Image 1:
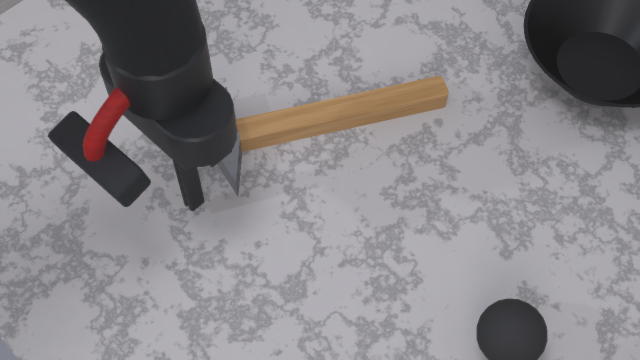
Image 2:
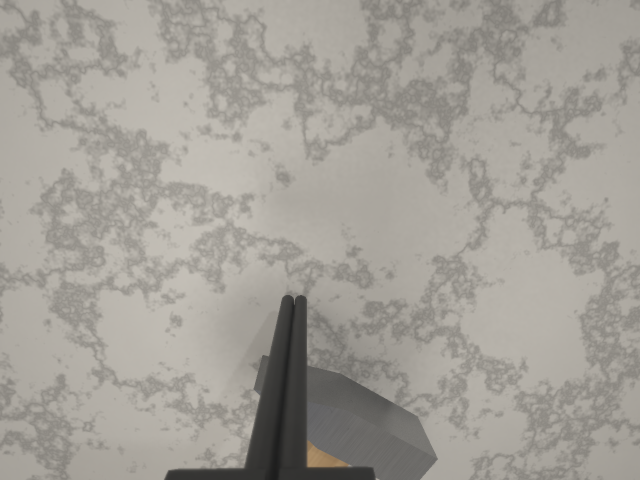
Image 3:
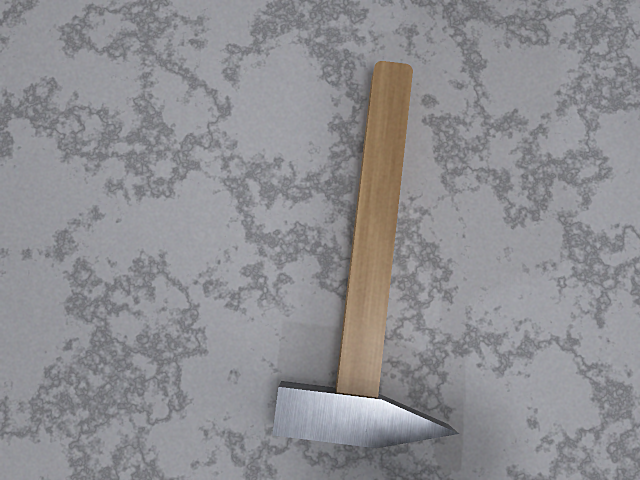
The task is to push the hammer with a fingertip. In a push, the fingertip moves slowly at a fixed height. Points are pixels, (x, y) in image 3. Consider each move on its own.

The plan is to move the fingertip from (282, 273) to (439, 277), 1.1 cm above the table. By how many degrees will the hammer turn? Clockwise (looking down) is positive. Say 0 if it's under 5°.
38

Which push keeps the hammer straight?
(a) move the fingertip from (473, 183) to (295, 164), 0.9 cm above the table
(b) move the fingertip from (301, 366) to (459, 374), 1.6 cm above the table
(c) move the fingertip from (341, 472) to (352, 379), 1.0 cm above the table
(c)

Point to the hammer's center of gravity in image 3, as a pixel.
(351, 393)

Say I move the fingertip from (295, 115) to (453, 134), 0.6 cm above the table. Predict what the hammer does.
It slides, and turns clockwise by about 20° (seen from above).

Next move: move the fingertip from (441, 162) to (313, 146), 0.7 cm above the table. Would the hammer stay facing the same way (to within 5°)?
No

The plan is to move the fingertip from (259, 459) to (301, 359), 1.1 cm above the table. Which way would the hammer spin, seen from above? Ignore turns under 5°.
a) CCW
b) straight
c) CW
c

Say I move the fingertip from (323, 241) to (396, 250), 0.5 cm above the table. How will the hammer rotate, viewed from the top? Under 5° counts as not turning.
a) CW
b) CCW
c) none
a
